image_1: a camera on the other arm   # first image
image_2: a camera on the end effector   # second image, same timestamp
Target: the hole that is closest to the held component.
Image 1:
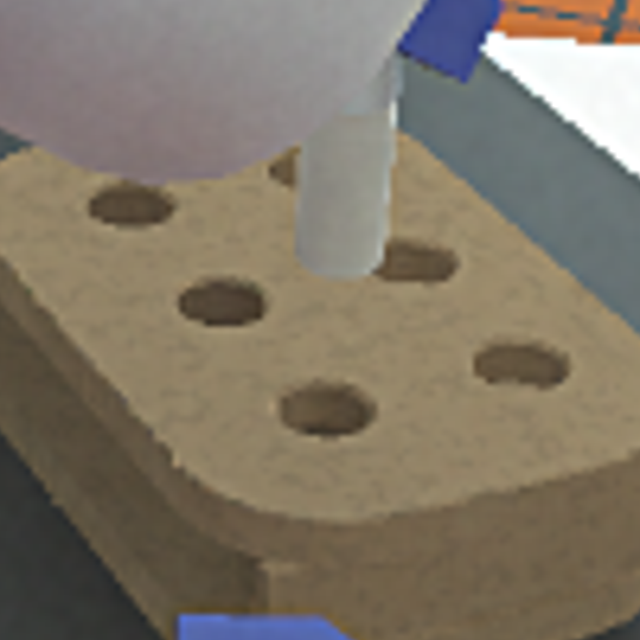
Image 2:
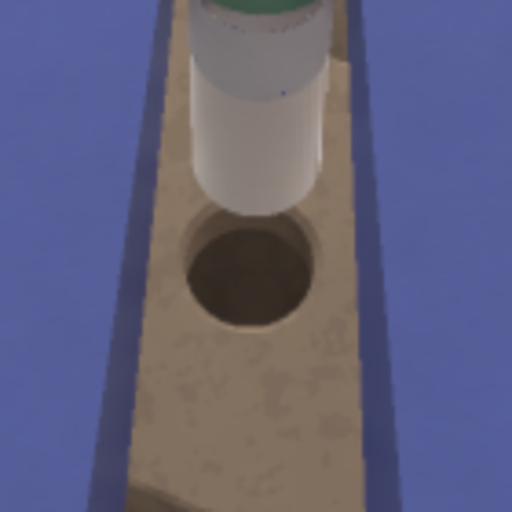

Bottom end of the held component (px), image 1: (337, 258)
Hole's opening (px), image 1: (324, 407)
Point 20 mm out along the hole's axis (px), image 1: (337, 240)
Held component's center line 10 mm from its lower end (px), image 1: (344, 171)
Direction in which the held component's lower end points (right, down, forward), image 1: [-0.03, 0.88, 0.47]
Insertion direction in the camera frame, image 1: [-0.03, 0.88, 0.47]
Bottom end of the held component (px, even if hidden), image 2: (256, 160)
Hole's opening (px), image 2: (249, 261)
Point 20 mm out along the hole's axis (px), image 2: (252, 148)
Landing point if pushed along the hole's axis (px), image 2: (253, 261)
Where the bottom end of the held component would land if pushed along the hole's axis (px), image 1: (326, 408)

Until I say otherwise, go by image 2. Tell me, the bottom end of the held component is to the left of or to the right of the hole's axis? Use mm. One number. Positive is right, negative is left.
0

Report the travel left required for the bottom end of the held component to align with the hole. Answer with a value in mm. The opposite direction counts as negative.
0
